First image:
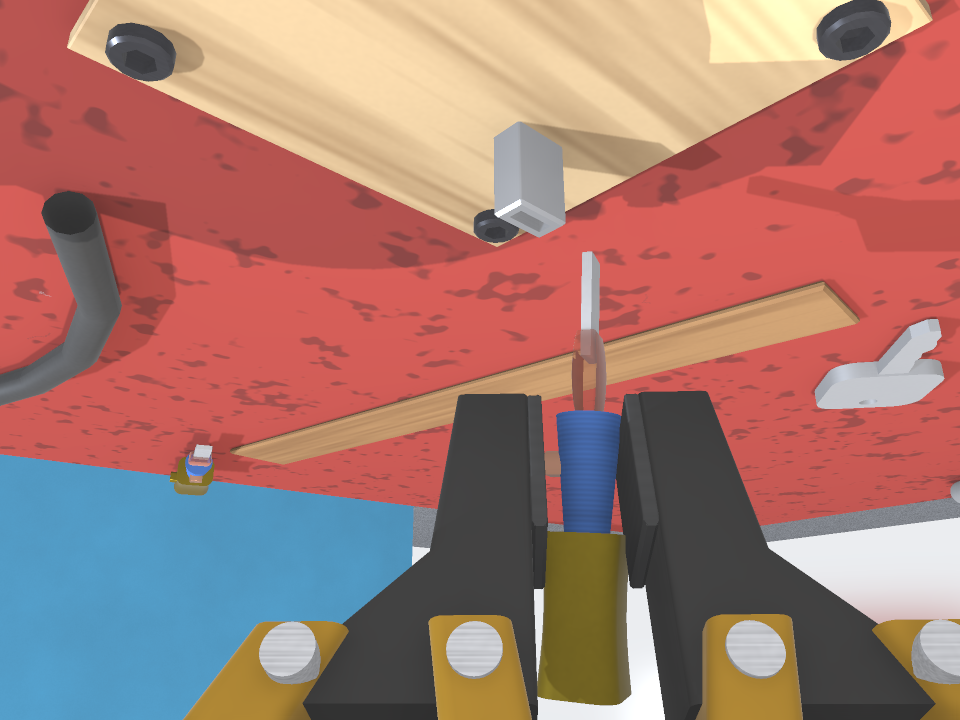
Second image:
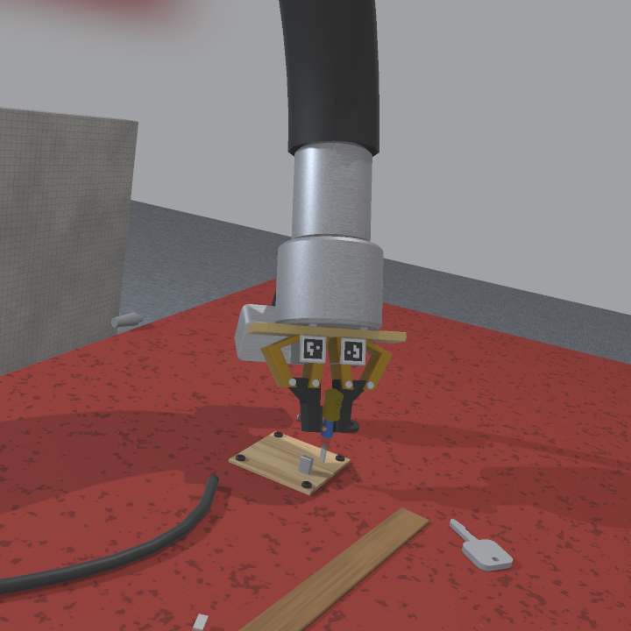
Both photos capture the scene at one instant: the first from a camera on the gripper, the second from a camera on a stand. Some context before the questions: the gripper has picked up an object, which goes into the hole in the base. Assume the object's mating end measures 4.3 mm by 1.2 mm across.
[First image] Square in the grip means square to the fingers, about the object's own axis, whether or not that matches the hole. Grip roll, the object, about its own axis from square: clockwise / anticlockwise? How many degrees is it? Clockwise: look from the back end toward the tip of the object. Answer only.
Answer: 18° anticlockwise

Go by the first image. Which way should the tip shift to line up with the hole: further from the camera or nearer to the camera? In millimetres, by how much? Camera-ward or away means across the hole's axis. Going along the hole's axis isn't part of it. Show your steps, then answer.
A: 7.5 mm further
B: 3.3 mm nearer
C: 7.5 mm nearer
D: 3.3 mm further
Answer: The first image: tip at (591, 257), hole at (530, 221)
The second image: tip at (321, 460), hole at (307, 457)
Let g be the gap along the axis, d the offset away from the first image's camera, and s the offset to the right in the first image
s ≈ 6.9 mm
In the first image it looks 4.6 mm out along the axis: 0.86 g + 0.51 d - 0.02 s = 4.6
In the second image it looks -0.6 mm out along the axis: 0.9 g - 0.39 d + 0.2 s = -0.6
Solving: g = 1.1 mm, d = 7.5 mm
Final answer: C

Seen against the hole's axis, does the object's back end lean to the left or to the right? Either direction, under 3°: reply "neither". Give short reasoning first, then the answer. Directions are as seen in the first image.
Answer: Tip at (591, 257)
30 mm back along its center line: (587, 507)
If it were straight, that would be at (605, 503)
The difference has a component of 17.4 px to the left
At about 9.13 px/mm, that's 17.4 / 9.13 = 1.9 mm
Its back end leans asin(1.9 / 30) = 4° that way, so its tip points to the right
Final answer: Left

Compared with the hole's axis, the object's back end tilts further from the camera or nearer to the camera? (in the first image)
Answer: Further

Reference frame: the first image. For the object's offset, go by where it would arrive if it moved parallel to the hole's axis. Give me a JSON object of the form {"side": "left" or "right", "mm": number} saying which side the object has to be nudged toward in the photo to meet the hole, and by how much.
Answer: {"side": "left", "mm": 6.9}

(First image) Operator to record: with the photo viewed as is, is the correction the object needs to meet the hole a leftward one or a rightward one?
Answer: Leftward

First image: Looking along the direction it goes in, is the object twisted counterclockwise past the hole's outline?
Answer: No.

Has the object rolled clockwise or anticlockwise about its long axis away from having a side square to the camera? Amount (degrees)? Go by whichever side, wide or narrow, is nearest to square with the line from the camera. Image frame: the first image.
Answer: 13° anticlockwise

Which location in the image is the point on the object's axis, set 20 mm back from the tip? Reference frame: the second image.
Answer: (326, 434)

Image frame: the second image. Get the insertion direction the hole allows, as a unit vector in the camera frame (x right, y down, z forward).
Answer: [-0.17, 0.95, 0.26]

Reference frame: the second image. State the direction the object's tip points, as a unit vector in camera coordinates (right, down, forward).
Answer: [-0.15, 0.91, 0.39]

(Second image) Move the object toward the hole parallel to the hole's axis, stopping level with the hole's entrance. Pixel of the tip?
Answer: (321, 462)

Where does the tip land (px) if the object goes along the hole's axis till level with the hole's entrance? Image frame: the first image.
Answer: (590, 249)
